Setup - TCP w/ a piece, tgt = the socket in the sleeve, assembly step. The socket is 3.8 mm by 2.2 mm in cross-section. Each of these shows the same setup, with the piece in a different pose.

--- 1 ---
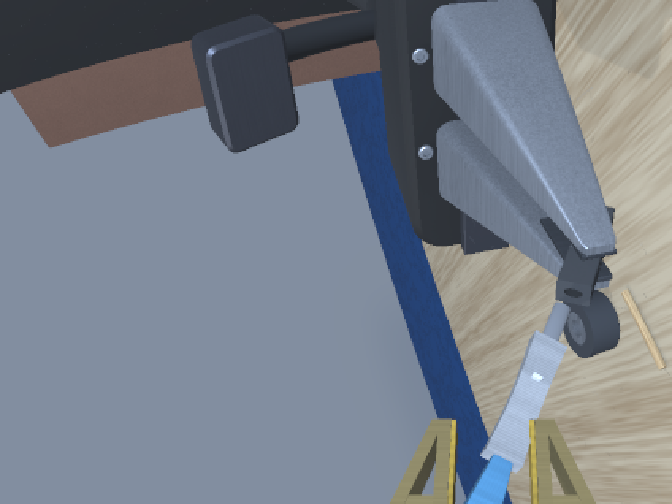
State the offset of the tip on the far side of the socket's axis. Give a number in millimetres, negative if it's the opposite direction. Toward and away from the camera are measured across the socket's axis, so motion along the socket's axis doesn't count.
+4.1

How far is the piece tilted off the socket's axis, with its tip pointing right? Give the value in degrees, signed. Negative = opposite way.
+1

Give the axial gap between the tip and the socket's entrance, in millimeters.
0.2 mm

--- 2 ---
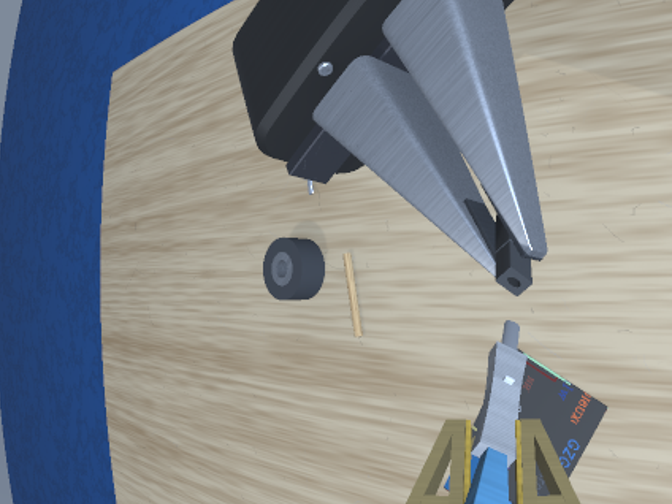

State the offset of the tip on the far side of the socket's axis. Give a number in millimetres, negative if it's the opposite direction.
-0.7

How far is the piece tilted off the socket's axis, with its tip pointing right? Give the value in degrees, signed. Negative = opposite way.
+6

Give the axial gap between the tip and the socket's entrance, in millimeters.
16.0 mm

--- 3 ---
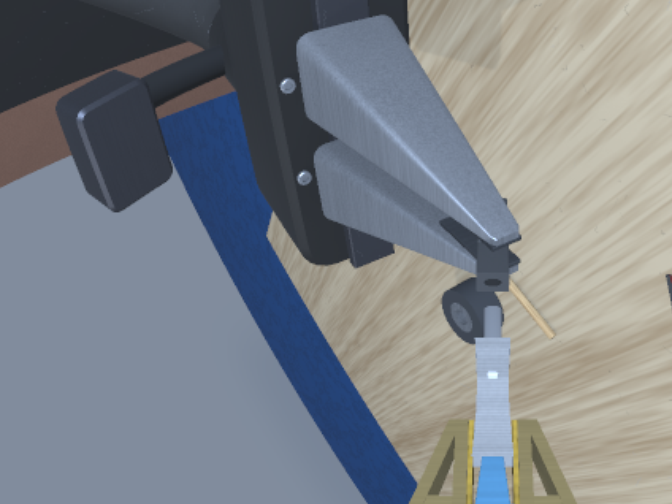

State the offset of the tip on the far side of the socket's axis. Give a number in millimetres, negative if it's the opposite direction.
0.0

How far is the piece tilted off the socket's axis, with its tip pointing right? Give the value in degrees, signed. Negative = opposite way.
0

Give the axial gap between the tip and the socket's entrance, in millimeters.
8.4 mm

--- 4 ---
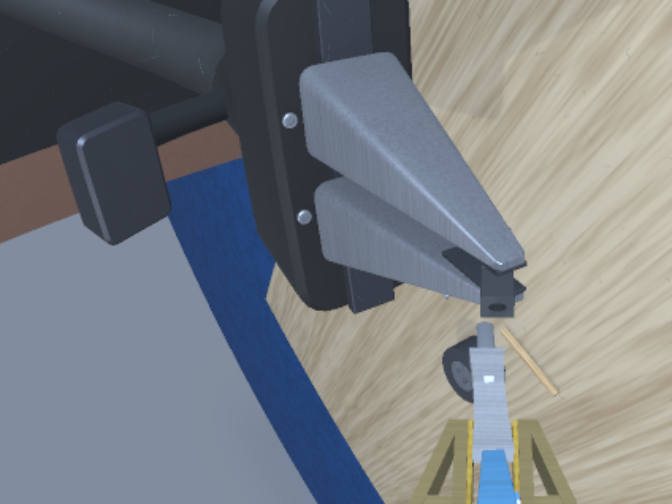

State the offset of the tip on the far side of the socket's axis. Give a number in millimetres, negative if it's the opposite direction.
+4.6

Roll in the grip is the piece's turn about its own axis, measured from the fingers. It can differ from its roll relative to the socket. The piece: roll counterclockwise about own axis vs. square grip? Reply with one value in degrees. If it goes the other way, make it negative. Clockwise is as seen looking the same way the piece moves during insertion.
-1

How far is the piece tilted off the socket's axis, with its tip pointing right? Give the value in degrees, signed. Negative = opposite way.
-3

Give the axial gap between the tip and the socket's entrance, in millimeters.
0.2 mm

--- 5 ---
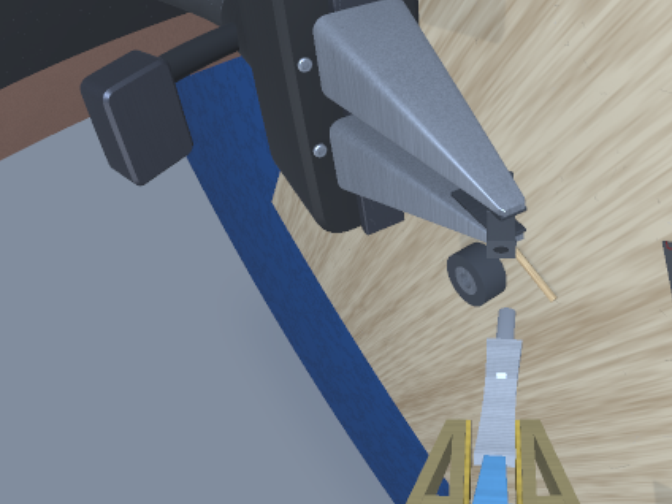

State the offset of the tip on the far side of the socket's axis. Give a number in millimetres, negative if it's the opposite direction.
-3.8

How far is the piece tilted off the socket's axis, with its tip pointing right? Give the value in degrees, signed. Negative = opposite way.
+4

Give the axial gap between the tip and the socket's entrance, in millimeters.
23.7 mm

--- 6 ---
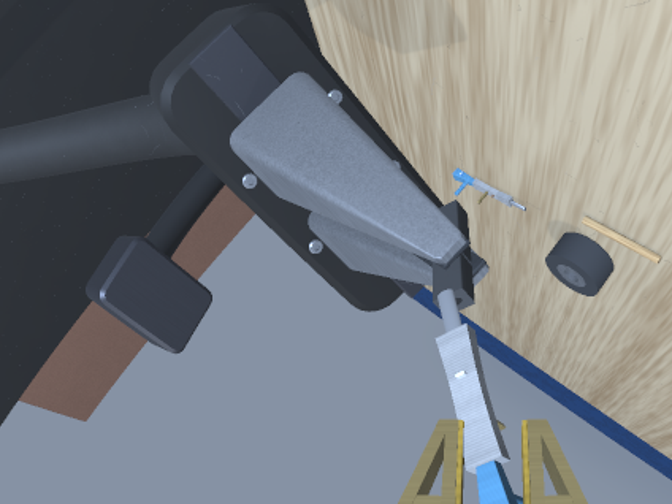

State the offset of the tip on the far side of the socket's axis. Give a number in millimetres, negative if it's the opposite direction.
-3.7

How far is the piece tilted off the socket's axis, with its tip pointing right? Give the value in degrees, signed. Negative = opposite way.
-9

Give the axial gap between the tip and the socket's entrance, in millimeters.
0.9 mm

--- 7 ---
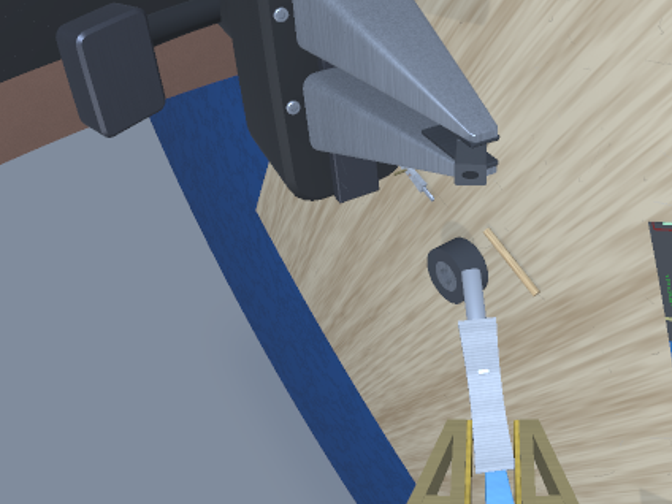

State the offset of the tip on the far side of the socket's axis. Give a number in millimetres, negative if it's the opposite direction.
+2.8

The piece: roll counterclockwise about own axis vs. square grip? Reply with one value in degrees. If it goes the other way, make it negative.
-2

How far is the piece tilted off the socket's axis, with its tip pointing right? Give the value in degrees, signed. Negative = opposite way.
-9

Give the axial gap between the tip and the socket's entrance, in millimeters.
30.0 mm

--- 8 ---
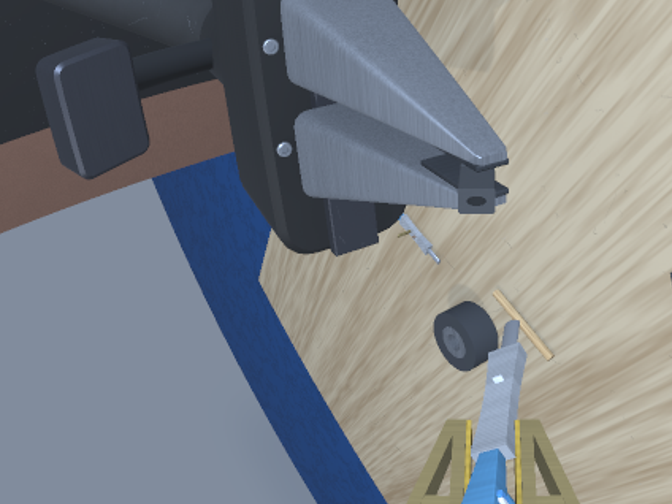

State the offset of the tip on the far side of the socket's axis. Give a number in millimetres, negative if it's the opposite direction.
+27.6

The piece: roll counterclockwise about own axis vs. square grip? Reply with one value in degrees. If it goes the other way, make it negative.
+28

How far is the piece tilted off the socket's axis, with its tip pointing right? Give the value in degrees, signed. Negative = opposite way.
+6

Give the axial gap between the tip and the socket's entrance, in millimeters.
2.9 mm
